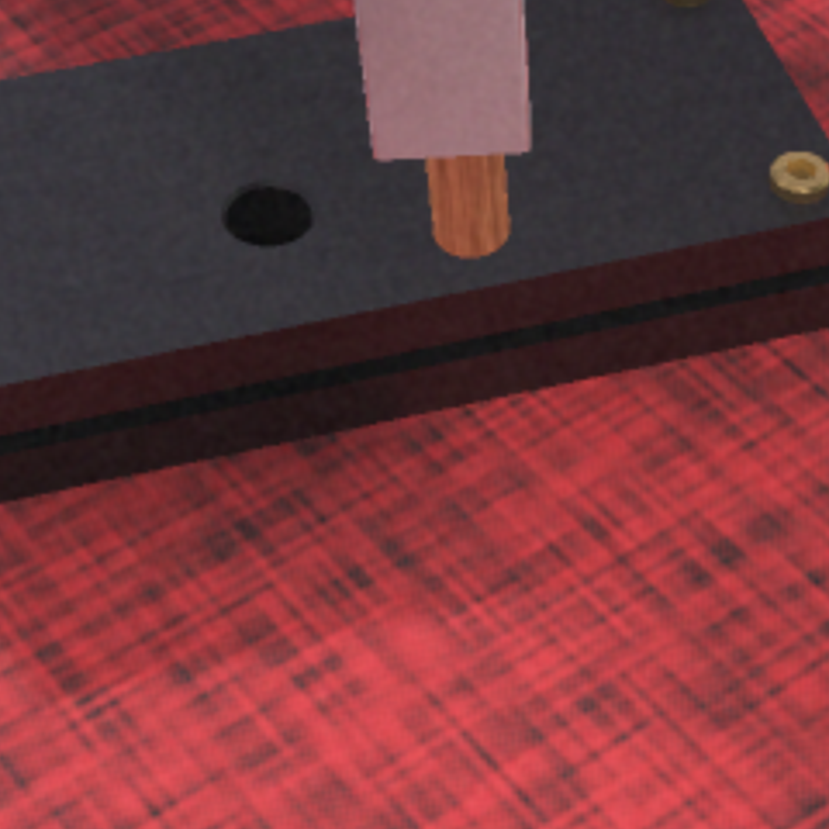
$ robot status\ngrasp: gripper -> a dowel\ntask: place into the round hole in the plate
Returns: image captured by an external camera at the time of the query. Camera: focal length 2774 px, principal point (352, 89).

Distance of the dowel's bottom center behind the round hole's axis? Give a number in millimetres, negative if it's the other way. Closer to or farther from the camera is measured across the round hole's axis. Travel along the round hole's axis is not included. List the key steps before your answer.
Bottom at (471, 230), round hole at (268, 213)
Gap along the axis ≈ 26.6 mm
Pushed straight in, it lands at (464, 441)
Its miss has a component of 227.7 px toward the viewer
Scale that way ≈ 7.51 px/mm
Offset = 227.7 / 7.51 = 30.3 mm
=> -30.3
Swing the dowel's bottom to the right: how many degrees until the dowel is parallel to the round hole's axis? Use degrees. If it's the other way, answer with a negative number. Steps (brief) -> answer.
Bottom at (471, 230)
10 mm back along its center line: (463, 145)
If it were straight, that would be at (474, 142)
The difference has a component of 10.8 px to the left
At about 12.1 px/mm, that's 10.8 / 12.1 = 0.9 mm
Its top leans asin(0.9 / 10) = 5° that way, so its bottom points to the right
=> -5
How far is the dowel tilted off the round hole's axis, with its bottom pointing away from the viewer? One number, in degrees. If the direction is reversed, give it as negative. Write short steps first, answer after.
If it were straight, the dowel would be seen about 46° from end-on
It's seen about 45° from end-on
Its top leans 46 - 45 = 1° toward the viewer, so its bottom points away from the viewer
=> 1
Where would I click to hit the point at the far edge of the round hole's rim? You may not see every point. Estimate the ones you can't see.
(270, 183)
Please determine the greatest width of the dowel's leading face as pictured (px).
76 px
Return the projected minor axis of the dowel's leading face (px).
54 px
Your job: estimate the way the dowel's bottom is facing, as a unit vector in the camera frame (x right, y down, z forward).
[0.09, 0.73, 0.67]
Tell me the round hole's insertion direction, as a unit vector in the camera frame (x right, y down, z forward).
[0.00, 0.76, 0.65]
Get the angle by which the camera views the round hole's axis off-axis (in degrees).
47°
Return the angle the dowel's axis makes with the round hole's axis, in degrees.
5°
